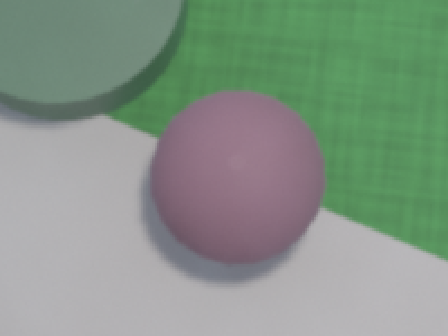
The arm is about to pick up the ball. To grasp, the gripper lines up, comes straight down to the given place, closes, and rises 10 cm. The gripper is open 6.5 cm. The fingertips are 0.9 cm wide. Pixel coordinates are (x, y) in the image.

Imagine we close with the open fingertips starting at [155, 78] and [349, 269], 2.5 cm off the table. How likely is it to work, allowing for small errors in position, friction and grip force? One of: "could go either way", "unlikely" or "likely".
likely
